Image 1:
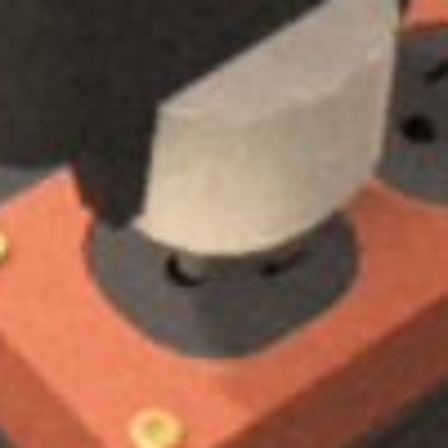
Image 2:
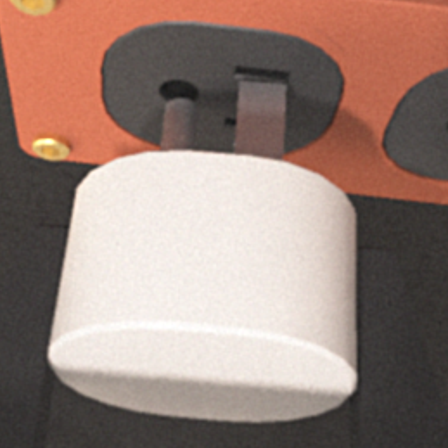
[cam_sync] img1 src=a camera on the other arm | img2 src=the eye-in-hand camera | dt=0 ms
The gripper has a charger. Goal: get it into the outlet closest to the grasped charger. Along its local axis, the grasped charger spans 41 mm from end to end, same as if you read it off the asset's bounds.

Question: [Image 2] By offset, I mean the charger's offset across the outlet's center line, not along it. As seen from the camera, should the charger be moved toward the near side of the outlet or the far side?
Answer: near
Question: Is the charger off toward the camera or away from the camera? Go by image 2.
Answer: away from the camera
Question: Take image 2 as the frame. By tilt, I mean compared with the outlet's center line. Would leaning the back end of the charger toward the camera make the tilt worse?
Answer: Yes
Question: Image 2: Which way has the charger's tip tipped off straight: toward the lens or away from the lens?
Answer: Away from the lens, by 2°.
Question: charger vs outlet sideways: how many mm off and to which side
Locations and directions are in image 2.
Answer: 0.7 mm, right
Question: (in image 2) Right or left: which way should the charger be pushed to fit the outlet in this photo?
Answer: It should be pushed to the left.
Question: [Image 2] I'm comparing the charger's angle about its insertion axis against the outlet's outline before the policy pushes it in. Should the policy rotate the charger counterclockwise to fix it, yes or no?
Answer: No.
